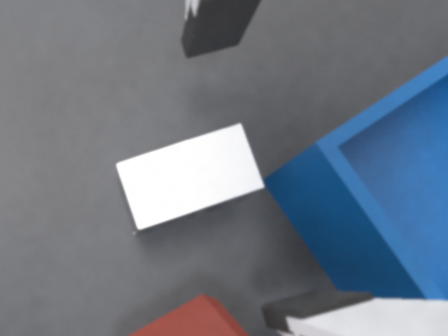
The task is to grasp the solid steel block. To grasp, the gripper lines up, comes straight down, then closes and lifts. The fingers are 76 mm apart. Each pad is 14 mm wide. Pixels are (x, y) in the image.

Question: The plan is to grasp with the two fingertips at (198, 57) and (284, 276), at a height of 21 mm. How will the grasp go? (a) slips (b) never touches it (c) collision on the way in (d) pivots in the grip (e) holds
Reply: e
